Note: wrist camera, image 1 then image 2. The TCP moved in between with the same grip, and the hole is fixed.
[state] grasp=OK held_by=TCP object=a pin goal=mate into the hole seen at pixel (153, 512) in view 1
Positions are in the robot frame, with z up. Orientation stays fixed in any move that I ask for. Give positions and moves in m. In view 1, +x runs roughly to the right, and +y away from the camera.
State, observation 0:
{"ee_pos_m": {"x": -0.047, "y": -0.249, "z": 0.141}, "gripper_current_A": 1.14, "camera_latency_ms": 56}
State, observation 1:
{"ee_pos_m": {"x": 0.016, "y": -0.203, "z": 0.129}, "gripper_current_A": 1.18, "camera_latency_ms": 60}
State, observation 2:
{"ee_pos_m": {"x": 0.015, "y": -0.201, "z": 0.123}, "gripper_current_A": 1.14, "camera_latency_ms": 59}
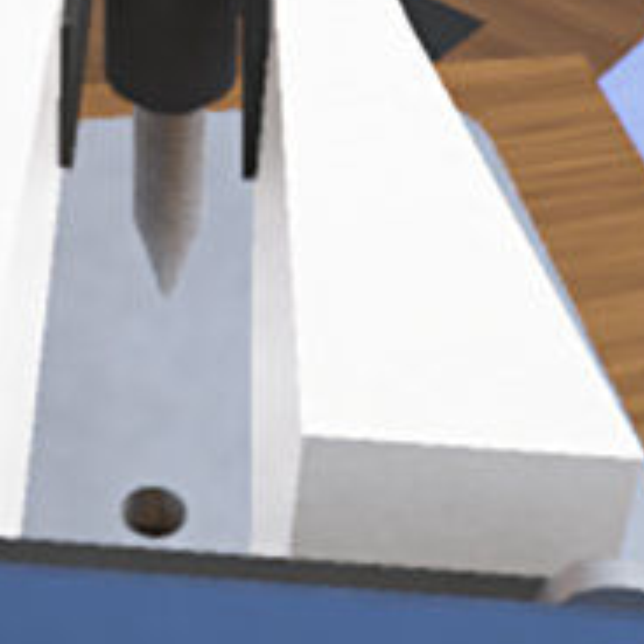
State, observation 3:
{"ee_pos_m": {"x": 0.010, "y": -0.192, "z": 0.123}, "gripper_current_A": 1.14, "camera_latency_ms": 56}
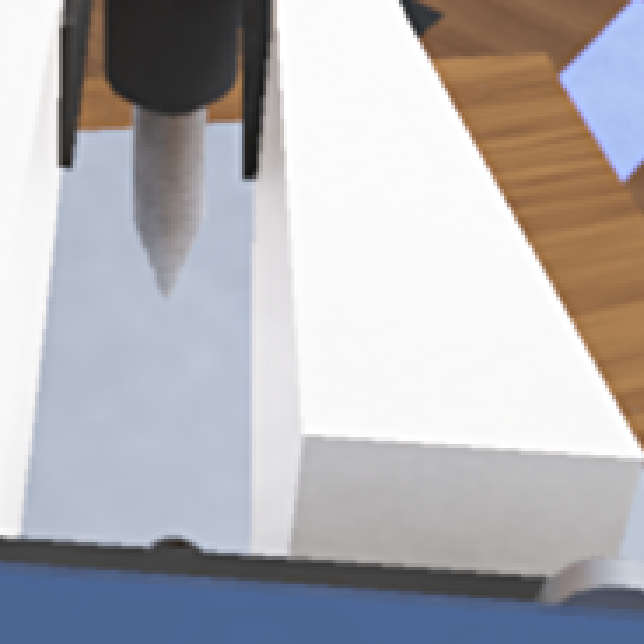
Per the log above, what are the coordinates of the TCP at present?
{"x": 0.010, "y": -0.192, "z": 0.123}
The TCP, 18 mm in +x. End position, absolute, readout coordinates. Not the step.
{"x": 0.028, "y": -0.192, "z": 0.123}
